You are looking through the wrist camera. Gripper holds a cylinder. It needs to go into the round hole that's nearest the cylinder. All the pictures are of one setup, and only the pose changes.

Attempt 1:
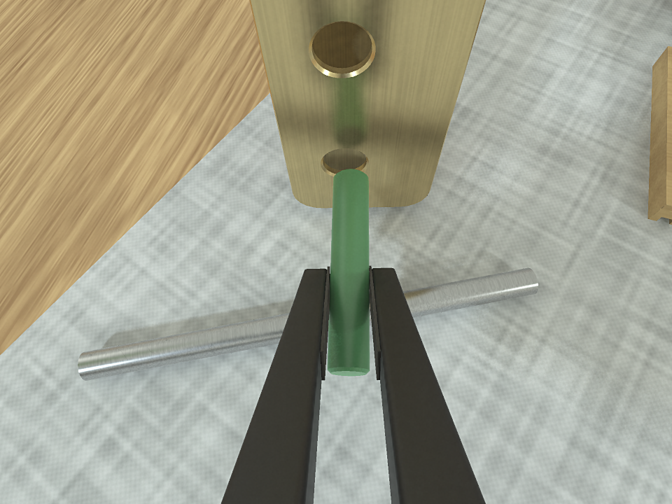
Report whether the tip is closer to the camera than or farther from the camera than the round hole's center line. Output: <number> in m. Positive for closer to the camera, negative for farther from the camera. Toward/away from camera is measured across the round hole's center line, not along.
0.0033
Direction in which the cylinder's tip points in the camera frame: [0.02, -0.92, 0.40]

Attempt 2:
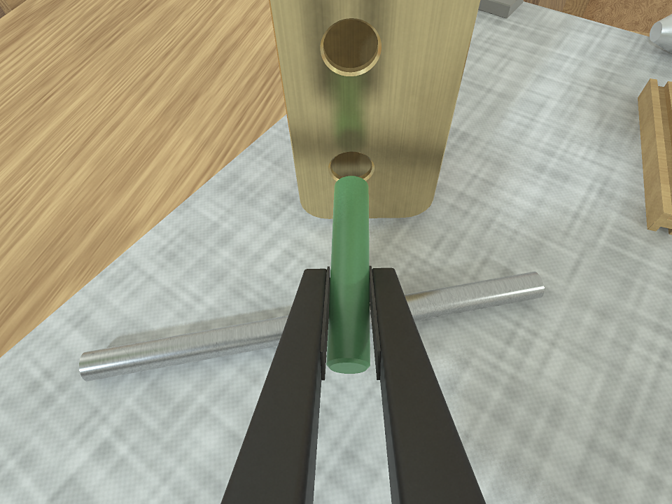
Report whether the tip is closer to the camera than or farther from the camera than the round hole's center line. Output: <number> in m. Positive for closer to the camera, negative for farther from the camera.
0.0029
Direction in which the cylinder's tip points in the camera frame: [0.03, -0.85, 0.53]

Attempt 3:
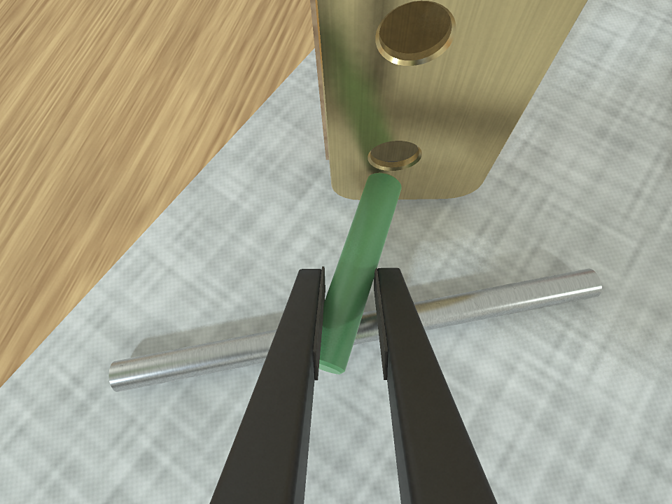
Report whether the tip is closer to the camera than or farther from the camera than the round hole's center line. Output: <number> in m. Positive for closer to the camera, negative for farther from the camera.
-0.0096
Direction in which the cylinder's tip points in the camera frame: [0.31, -0.87, 0.39]

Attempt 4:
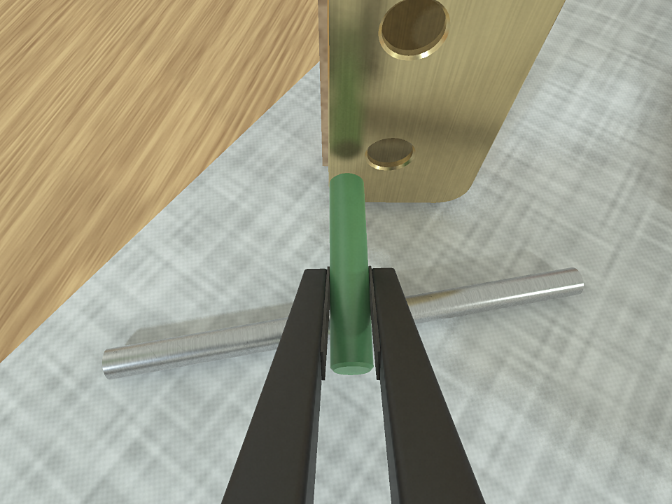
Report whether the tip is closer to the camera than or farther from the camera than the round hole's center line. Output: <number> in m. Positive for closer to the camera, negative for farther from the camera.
-0.0048
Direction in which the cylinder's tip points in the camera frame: [-0.01, -0.88, 0.48]

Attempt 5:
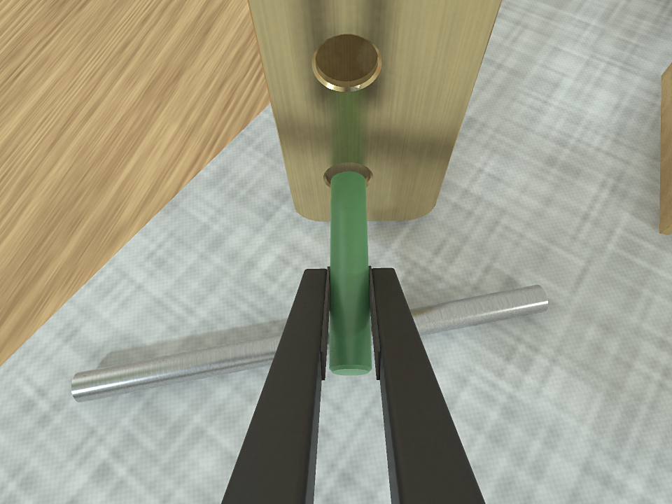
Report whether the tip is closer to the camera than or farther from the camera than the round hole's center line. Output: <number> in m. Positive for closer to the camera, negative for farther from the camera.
0.0000
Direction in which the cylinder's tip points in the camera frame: [0.00, -0.90, 0.44]
